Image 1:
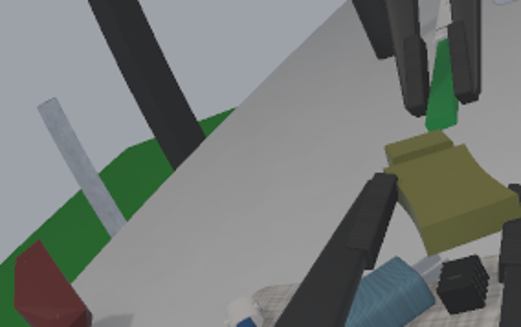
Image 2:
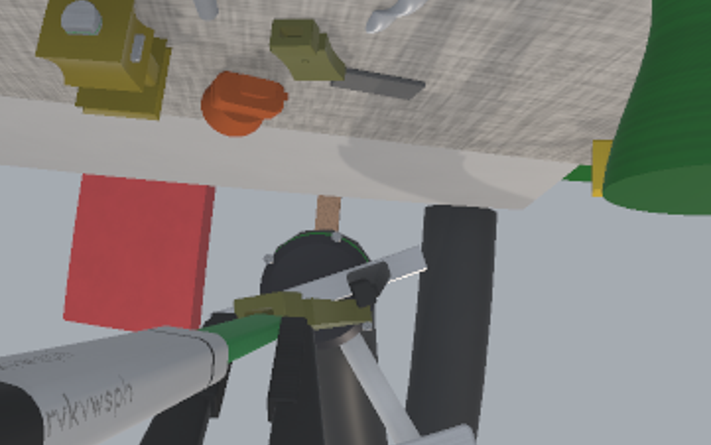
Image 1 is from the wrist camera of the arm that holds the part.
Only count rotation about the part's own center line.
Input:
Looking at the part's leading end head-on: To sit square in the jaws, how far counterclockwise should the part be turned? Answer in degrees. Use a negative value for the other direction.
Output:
+12.6
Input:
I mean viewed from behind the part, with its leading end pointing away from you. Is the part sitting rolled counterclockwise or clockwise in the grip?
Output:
Counterclockwise
